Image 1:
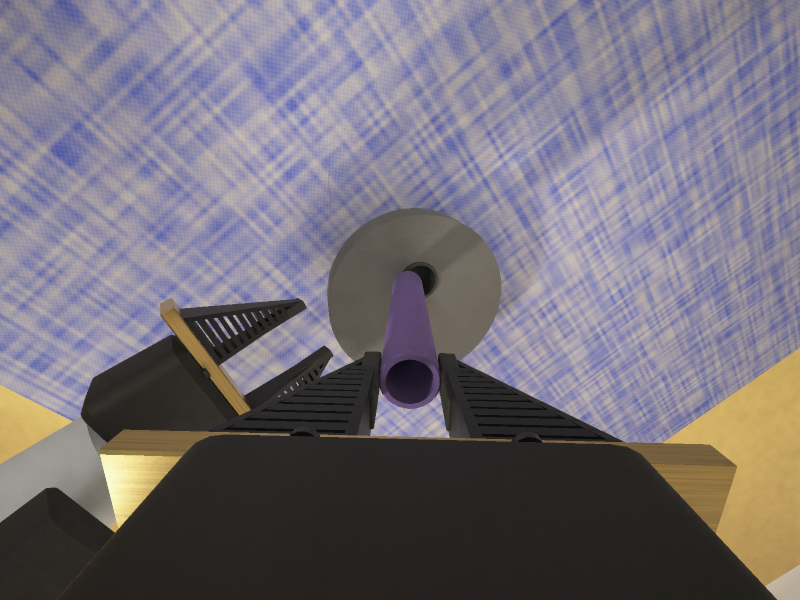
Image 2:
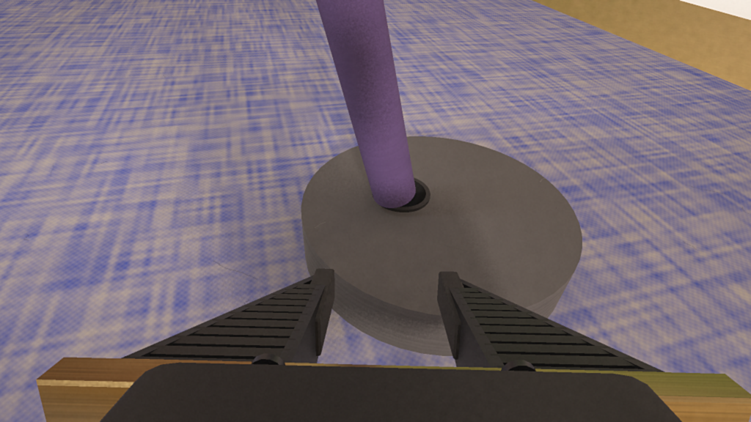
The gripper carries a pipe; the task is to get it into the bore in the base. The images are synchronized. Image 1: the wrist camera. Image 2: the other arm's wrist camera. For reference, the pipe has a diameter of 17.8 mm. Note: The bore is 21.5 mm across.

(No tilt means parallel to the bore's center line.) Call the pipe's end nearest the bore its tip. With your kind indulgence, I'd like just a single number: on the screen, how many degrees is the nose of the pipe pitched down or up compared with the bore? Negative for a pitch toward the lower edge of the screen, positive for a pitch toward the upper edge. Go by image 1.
-9°

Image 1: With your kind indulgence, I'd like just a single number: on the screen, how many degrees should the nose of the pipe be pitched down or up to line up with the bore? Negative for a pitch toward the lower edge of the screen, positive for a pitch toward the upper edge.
+9°

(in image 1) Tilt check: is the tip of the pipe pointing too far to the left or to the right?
right

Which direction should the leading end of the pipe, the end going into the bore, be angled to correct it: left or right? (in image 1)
left

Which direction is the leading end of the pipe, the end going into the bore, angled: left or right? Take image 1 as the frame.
right

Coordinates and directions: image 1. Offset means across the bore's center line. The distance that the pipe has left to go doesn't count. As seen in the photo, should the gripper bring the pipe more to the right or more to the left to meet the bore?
It should bring it more to the right.
